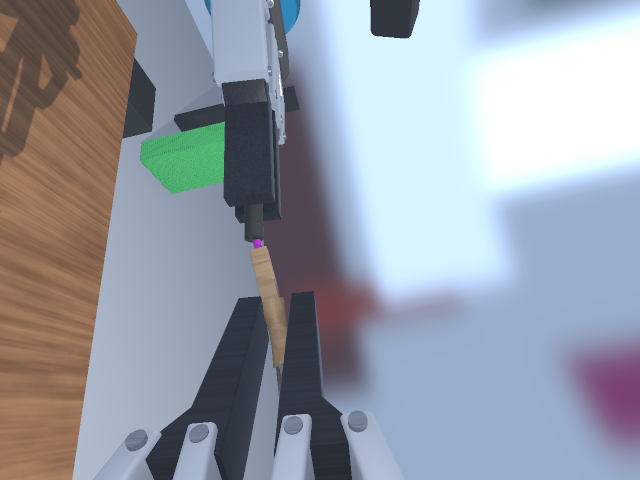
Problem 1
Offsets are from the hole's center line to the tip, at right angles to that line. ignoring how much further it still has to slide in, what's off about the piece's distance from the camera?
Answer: it's too close
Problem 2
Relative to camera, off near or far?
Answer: Near
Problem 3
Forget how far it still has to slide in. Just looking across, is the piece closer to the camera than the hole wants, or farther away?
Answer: closer
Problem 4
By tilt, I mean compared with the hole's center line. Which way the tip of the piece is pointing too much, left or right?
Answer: It points too much to the left.
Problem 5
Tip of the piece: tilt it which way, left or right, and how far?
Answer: 12° to the right
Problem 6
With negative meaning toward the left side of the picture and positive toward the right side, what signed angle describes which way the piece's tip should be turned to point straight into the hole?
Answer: +12°
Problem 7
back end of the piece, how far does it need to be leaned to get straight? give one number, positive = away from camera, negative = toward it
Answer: +3°
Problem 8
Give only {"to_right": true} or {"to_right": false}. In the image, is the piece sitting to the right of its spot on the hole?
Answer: {"to_right": true}
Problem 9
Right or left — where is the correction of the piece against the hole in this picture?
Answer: Left
